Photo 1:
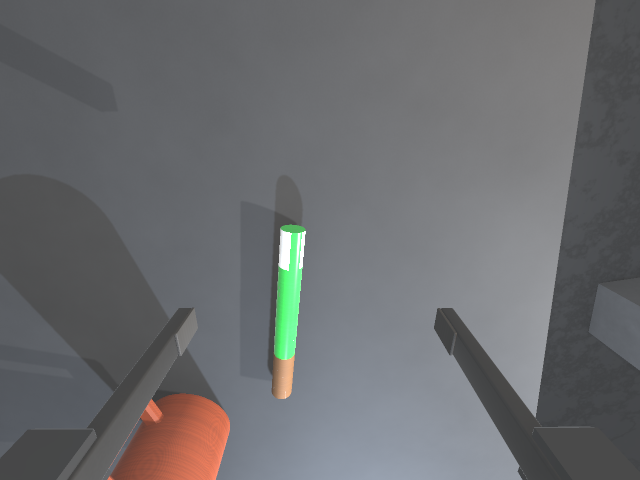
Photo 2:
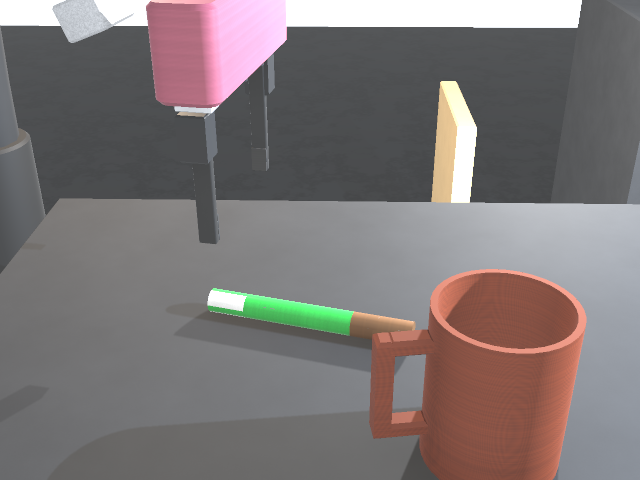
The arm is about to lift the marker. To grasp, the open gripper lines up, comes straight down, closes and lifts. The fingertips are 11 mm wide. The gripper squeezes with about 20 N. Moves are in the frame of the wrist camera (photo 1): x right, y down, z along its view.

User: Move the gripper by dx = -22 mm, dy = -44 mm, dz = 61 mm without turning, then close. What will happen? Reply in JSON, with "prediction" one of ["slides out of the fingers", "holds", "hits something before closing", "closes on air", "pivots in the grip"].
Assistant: {"prediction": "holds"}

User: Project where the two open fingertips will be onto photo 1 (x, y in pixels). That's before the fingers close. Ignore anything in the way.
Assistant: (203, 224) and (364, 225)
